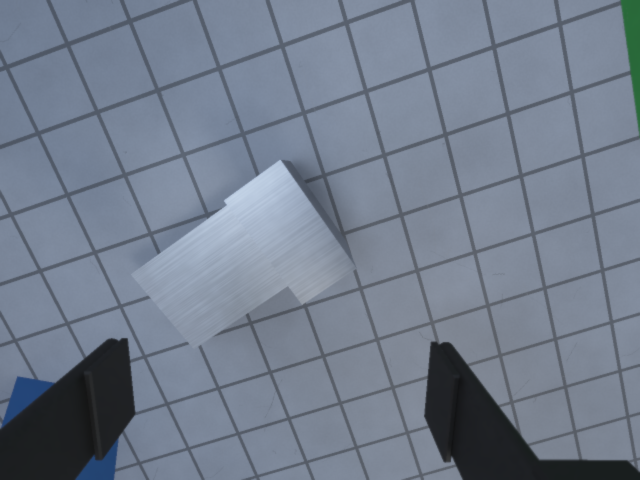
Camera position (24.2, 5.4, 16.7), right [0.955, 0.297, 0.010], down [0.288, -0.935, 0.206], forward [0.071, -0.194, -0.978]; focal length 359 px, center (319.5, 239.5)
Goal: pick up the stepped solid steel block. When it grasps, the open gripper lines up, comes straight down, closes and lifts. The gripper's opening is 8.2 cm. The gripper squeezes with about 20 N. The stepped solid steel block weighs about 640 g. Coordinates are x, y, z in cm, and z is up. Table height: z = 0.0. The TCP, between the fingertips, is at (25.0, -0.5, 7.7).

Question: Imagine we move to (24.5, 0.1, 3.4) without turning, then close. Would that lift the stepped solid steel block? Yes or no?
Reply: No

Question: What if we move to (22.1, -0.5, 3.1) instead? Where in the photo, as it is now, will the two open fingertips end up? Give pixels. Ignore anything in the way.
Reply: (118, 290) and (324, 292)

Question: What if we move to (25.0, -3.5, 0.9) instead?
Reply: (192, 348) and (363, 350)

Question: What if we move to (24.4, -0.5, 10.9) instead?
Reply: (16, 468) and (450, 471)

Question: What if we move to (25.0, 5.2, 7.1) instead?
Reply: (186, 176) and (495, 182)

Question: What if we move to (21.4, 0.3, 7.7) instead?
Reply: (4, 315) and (312, 318)

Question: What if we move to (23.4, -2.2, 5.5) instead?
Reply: (108, 370) and (346, 372)

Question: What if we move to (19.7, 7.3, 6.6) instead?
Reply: (8, 33) and (329, 40)

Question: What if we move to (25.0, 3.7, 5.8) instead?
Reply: (190, 223) and (455, 228)
